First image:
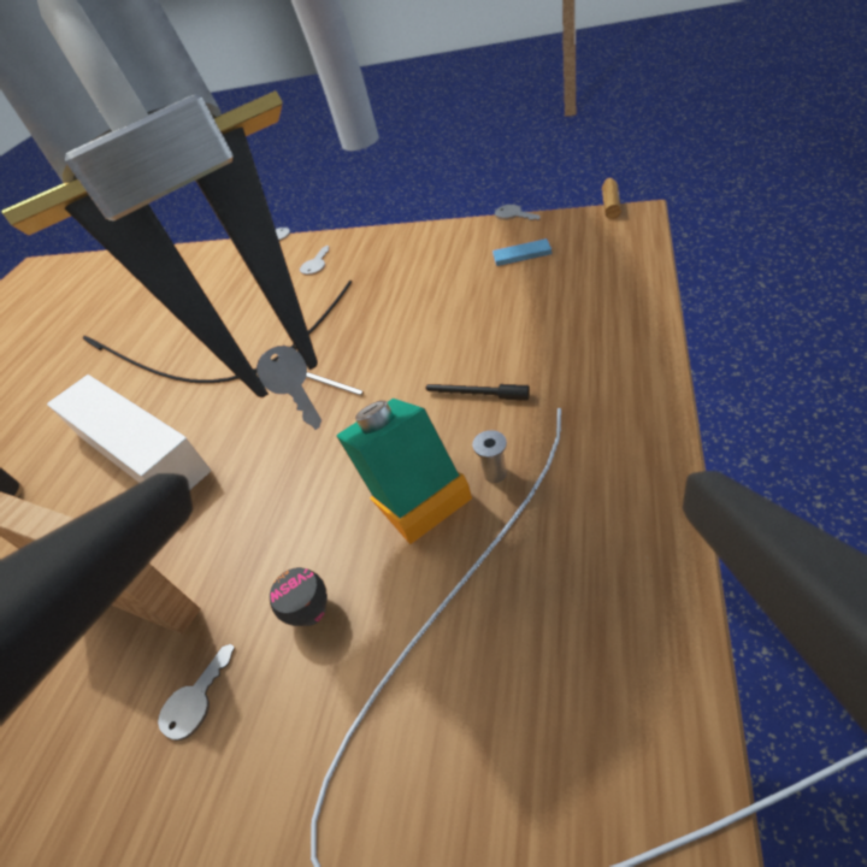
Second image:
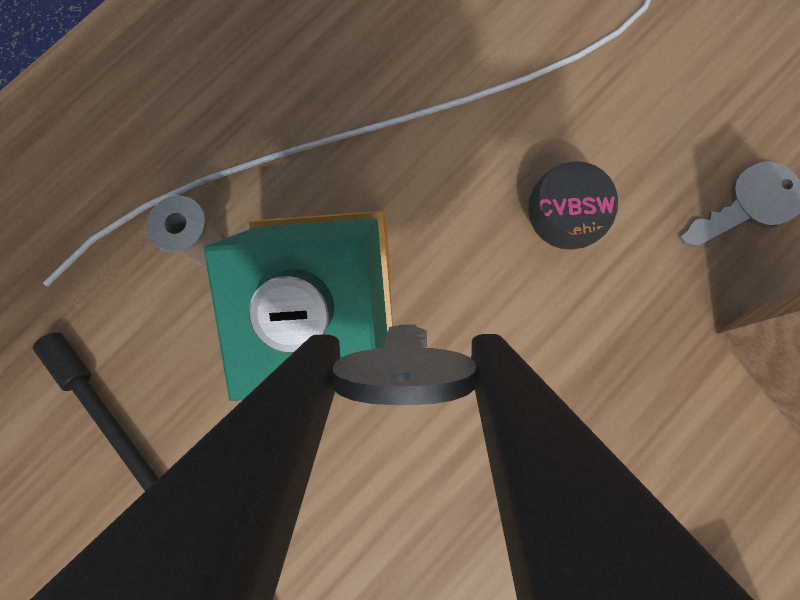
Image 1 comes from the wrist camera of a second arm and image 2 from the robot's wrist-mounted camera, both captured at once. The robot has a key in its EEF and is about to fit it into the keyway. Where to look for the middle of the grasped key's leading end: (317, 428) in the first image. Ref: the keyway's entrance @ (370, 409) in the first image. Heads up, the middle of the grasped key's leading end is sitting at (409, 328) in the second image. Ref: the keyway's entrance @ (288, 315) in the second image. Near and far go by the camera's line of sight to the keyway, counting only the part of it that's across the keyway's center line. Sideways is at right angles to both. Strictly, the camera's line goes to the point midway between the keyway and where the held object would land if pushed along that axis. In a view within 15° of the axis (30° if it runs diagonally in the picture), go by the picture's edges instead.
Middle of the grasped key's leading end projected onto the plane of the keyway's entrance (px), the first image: (322, 438)
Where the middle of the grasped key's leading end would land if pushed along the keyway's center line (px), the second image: (409, 320)
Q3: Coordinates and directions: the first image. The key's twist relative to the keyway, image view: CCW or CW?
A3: CW
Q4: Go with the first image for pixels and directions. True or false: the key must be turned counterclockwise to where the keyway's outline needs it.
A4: True
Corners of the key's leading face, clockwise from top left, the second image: (403, 324), (414, 324), (415, 332), (403, 332)
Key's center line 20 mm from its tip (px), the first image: (297, 396)
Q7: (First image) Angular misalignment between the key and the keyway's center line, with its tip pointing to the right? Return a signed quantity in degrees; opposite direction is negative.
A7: -1
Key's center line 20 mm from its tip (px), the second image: (407, 349)
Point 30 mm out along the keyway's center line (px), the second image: (250, 360)
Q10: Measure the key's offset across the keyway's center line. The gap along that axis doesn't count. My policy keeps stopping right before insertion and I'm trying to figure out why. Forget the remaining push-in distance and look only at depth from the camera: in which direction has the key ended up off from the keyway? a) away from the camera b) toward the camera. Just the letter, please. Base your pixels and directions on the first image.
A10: b
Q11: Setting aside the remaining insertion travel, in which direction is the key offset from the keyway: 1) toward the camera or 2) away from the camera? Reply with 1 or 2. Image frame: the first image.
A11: 1
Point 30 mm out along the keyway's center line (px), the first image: (342, 360)
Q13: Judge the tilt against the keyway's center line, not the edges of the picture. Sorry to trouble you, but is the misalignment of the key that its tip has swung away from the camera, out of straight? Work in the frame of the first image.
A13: Yes
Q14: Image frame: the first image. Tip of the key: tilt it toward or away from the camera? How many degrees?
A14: Toward, 5°
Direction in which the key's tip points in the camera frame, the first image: [0.38, 0.80, 0.47]
